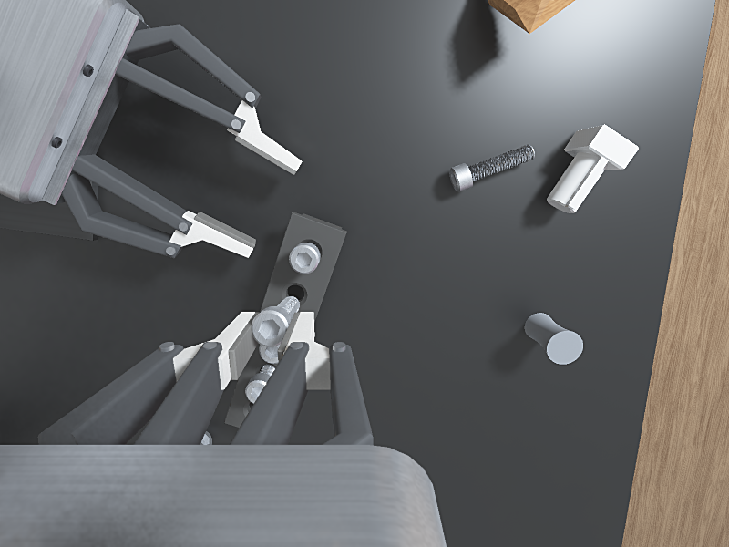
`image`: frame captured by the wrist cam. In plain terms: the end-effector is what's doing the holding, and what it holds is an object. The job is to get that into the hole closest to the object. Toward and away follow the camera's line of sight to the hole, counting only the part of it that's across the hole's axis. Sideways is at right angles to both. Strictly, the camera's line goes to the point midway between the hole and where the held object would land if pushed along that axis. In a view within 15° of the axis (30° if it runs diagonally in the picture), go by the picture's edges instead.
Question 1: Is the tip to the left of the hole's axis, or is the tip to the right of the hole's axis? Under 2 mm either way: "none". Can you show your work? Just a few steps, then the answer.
Tip at [291, 304], hole at [294, 294]
Gap along the axis ≈ 17.4 mm
Pushed straight in, it lands at [296, 294]
Its miss has a component of 1.7 px right
Scale that way ≈ 1.7 px/mm
Offset = 1.7 / 1.7 = 1.0 mm
Answer: none
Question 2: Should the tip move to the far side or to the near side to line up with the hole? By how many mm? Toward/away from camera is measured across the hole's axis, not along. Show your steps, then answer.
Tip at [291, 304], hole at [294, 294]
Gap along the axis ≈ 17.4 mm
Pushed straight in, it lands at [296, 294]
Its miss has a component of 0.9 px to the near side
Scale that way ≈ 1.6 px/mm
Offset = 0.9 / 1.6 = 0.6 mm
Answer: 0.6 mm to the far side
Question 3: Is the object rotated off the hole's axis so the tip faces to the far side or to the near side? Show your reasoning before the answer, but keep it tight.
If it were straight, the object would be seen about 23° from end-on
It's seen about 16° from end-on
Its back end leans 23 - 16 = 7° to the near side, so its tip points to the far side
Answer: far side
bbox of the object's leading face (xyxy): [282, 296, 299, 313]
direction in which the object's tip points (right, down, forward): [-0.01, -0.07, 1.00]
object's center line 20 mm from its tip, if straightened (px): [283, 319]
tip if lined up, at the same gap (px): [288, 304]
